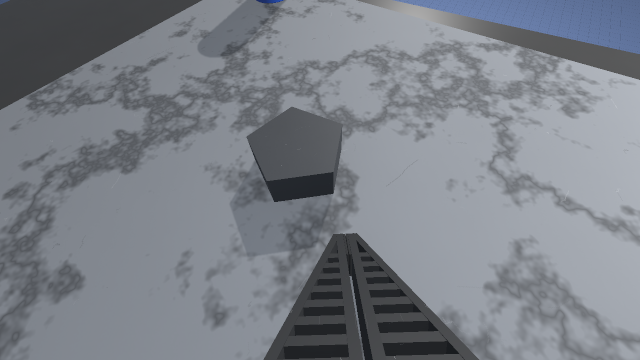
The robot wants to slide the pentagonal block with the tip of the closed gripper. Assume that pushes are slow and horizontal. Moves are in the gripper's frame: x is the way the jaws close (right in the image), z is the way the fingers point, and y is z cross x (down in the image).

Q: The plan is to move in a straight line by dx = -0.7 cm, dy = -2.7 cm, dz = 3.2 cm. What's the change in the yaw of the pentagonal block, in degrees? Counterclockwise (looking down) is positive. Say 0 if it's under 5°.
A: 15

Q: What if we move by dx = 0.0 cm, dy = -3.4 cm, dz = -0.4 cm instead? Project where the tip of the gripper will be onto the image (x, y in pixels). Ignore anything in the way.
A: [344, 170]
